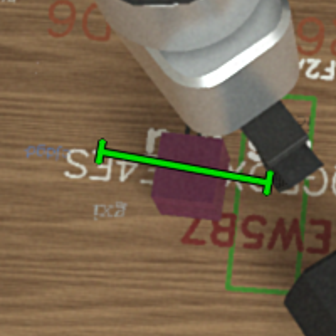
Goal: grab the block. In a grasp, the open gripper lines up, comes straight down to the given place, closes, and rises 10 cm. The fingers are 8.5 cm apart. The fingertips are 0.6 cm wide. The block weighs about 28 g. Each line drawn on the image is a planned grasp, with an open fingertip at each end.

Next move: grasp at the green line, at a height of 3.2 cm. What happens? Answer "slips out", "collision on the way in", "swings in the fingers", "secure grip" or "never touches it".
never touches it
